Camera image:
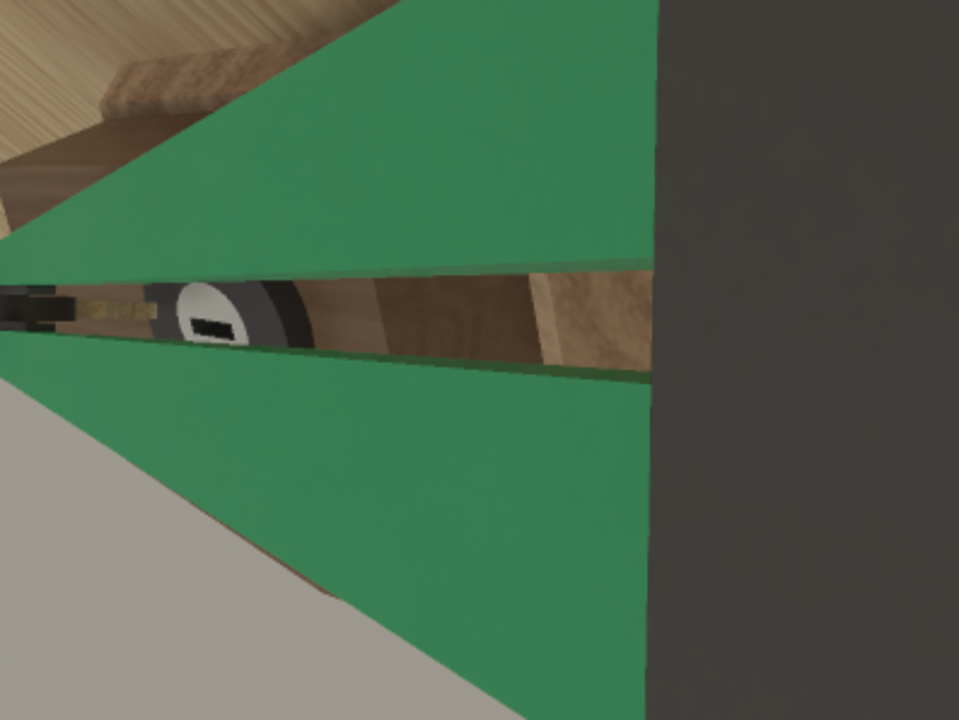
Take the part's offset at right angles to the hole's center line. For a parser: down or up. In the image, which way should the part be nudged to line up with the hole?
down
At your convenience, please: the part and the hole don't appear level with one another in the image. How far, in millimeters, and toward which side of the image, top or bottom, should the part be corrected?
Toward the bottom, 6.6 mm
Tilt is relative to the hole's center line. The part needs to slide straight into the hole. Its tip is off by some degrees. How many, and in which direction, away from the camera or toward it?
20 degrees, away from the camera.
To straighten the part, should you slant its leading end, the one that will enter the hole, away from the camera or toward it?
toward
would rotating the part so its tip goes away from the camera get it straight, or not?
no
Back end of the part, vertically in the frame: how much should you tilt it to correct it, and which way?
17°, down
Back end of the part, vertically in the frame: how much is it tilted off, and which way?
17°, up
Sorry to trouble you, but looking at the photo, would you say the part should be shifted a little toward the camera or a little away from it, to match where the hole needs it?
toward
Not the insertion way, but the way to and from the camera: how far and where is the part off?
7.4 mm too far from the camera
